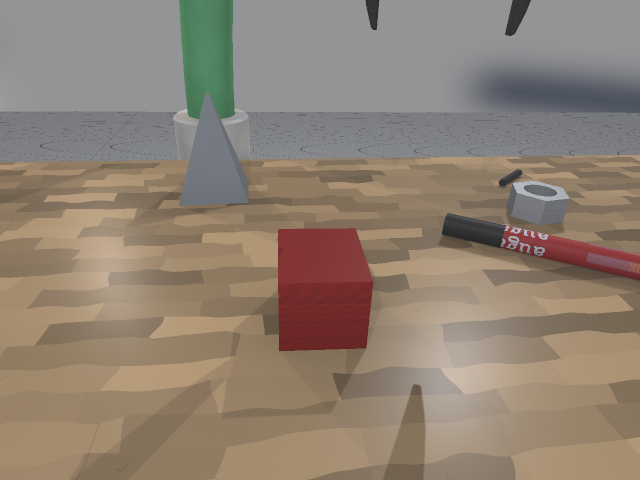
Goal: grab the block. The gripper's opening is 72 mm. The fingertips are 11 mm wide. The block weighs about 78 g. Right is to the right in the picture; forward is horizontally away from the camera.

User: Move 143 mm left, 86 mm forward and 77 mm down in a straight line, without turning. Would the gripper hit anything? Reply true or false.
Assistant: true
